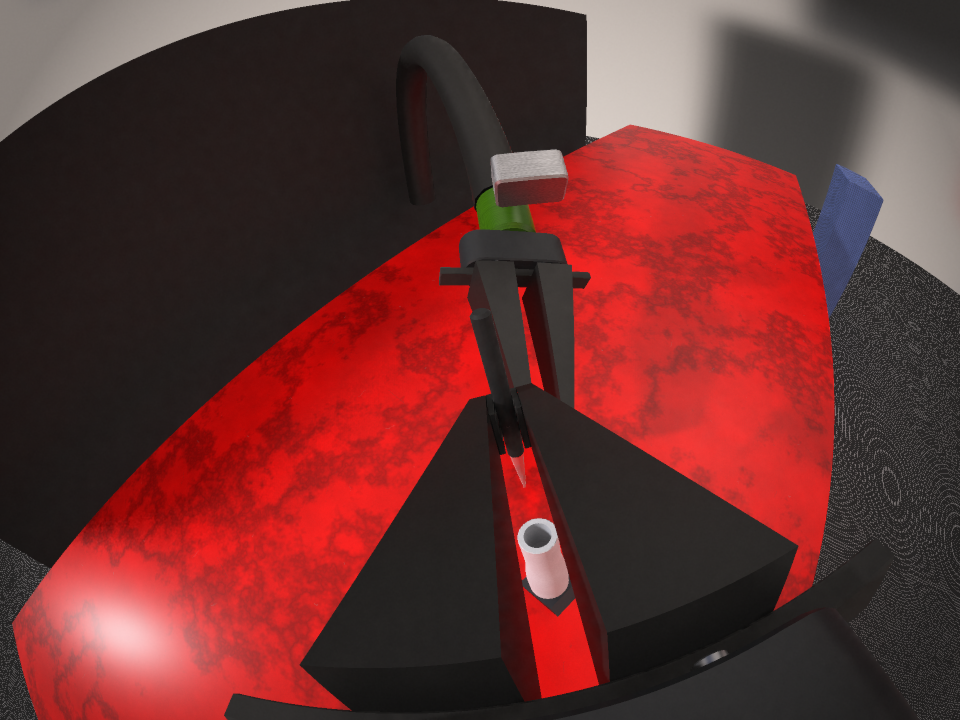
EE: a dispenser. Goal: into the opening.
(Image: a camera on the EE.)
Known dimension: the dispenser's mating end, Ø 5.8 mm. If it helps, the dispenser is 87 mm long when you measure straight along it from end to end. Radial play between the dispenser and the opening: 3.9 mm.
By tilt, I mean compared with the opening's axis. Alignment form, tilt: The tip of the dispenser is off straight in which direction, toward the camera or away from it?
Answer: The tip is off straight by 4° toward the camera.

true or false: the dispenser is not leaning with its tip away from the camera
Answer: true

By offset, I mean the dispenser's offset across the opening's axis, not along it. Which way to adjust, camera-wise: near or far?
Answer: Near.

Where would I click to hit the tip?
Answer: (524, 486)

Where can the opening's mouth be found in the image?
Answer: (537, 535)

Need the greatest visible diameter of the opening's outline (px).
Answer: 28 px

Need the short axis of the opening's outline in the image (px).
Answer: 24 px

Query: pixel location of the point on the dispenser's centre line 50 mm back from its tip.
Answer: (503, 403)

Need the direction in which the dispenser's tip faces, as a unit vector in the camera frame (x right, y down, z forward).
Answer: [0.24, 0.82, 0.52]

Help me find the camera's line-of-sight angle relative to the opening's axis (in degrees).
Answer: 26°

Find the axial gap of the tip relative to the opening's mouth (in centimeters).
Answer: 2.72 cm

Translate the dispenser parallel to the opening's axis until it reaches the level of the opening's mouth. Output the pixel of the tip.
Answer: (532, 515)

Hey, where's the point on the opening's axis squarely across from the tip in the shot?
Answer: (530, 508)

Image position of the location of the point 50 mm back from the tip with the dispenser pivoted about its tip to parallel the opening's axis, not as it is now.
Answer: (504, 410)
